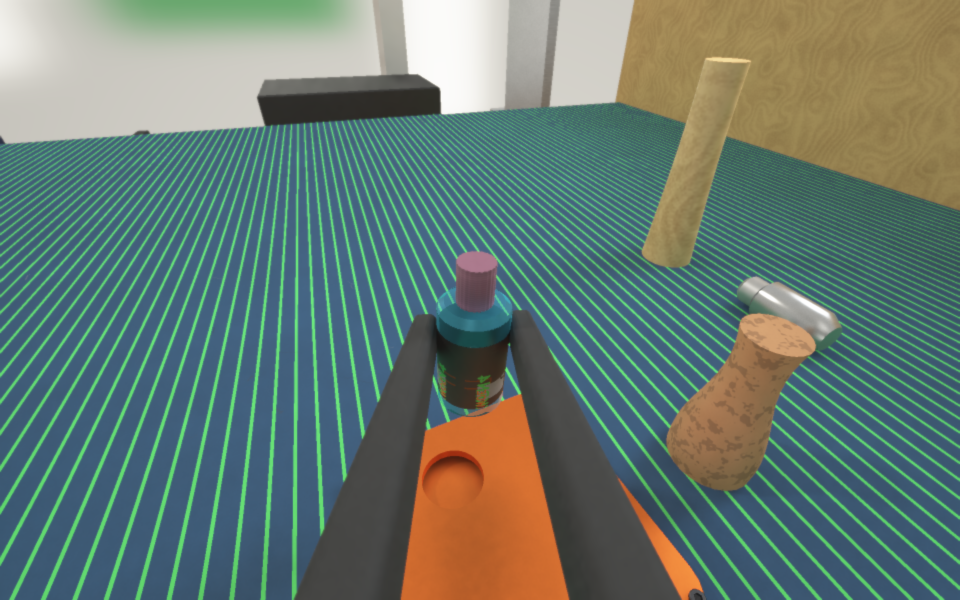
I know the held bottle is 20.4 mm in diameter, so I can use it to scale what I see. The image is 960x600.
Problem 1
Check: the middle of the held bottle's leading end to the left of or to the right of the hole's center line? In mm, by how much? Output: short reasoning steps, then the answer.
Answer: Lower end at (470, 394), hole at (452, 477)
Gap along the axis ≈ 38.8 mm
Pushed straight in, it lands at (470, 464)
Its miss has a component of 18.1 px to the right
Scale that way ≈ 2.72 px/mm
Offset = 18.1 / 2.72 = 6.7 mm
So: 6.7 mm right
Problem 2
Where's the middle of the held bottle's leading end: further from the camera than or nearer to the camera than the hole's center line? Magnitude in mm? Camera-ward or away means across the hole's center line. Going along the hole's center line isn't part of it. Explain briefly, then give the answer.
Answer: Lower end at (470, 394), hole at (452, 477)
Gap along the axis ≈ 38.8 mm
Pushed straight in, it lands at (470, 464)
Its miss has a component of 12.4 px further from the camera
Scale that way ≈ 2.52 px/mm
Offset = 12.4 / 2.52 = 4.9 mm
So: 4.9 mm further
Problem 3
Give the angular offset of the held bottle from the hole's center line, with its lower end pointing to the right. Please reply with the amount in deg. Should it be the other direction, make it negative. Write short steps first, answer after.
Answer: Lower end at (470, 394)
30 mm back along its center line: (473, 321)
If it were straight, that would be at (469, 321)
The difference has a component of 4.3 px to the right
At about 3.65 px/mm, that's 4.3 / 3.65 = 1.2 mm
Its rear end leans asin(1.2 / 30) = 2° that way, so its lower end points to the left
So: -2
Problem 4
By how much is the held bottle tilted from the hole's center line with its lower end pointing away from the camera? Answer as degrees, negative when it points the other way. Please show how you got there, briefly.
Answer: If it were straight, the held bottle would be seen about 41° from end-on
It's seen about 41° from end-on
Its rear end leans 41 - 41 = 0°
So: 0
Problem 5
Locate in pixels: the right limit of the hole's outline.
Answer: (483, 476)
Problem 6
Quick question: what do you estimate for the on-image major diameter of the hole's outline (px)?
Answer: 62
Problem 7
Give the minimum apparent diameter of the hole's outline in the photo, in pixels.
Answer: 58
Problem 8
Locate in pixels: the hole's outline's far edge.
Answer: (452, 450)
